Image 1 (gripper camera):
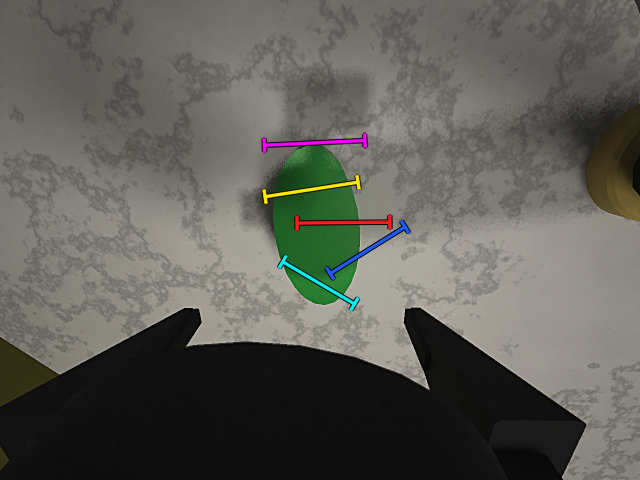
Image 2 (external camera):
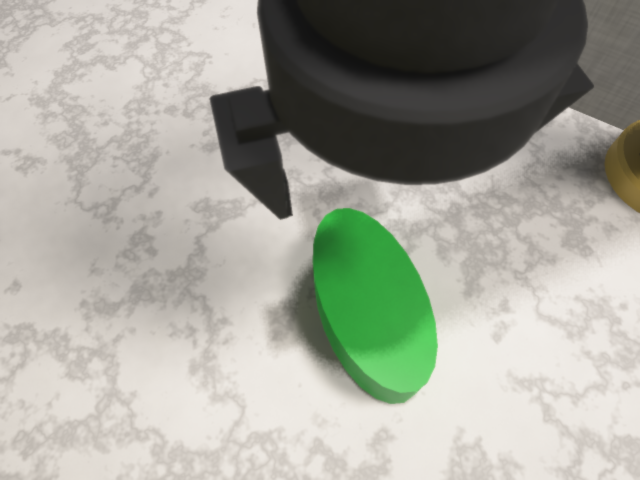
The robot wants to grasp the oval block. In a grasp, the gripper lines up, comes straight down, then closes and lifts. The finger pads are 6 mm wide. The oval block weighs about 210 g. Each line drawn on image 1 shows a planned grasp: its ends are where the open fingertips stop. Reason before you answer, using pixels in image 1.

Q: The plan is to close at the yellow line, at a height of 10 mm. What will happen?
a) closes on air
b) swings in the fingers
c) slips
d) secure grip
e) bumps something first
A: Open fingertips: [265, 196] and [358, 182]
Way in: clear.
The fingers overlap it by 32 mm from their tips.
Width at the pads: 54 mm
Once gripped, the pads press on it about 10° from head-on.
Weight: about 210 g
Center of mass: [318, 224], 26 mm horizontally from the middle of where it's gripped
The pads can hold that.
Answer: d
